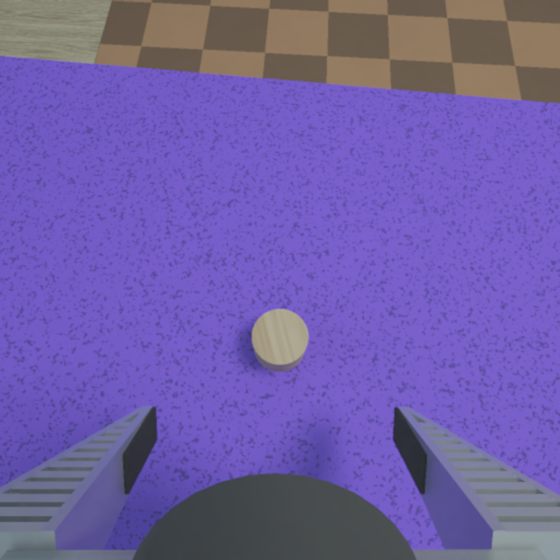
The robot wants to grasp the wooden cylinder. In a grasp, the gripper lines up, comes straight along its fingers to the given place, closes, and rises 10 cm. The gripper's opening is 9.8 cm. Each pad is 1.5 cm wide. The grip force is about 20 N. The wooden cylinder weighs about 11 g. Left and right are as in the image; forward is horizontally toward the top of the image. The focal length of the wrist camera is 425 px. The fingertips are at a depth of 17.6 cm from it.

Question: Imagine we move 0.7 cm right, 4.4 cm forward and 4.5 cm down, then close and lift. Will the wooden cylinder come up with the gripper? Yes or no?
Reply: Yes
